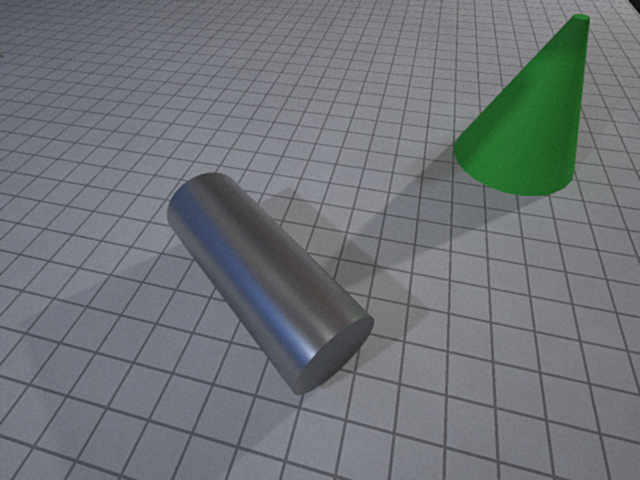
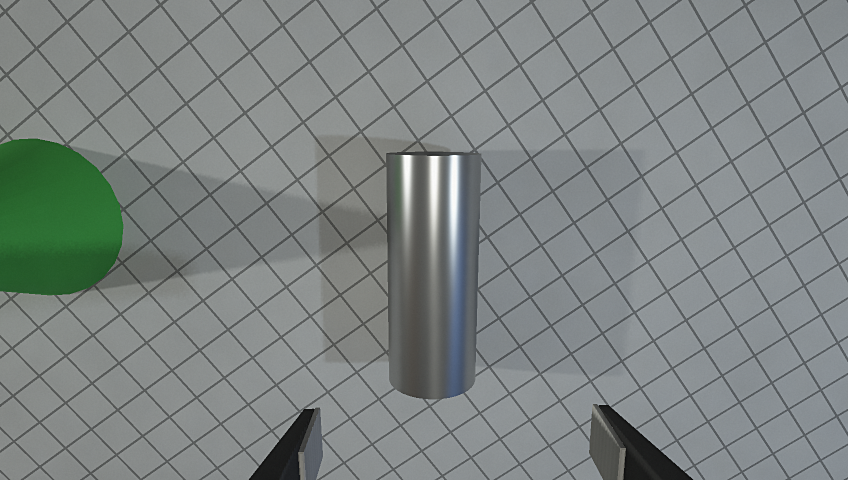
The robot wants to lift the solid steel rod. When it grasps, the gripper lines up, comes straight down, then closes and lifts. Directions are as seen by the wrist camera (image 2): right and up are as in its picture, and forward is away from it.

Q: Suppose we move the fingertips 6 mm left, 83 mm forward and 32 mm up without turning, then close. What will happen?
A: It slips out of the fingers as they lift.

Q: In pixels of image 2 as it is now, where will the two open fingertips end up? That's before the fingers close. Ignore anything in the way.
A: (347, 281) and (511, 279)

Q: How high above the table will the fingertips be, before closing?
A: 38 mm

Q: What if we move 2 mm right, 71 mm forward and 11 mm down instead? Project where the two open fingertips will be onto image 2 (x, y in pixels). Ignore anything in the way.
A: (362, 391) and (535, 389)
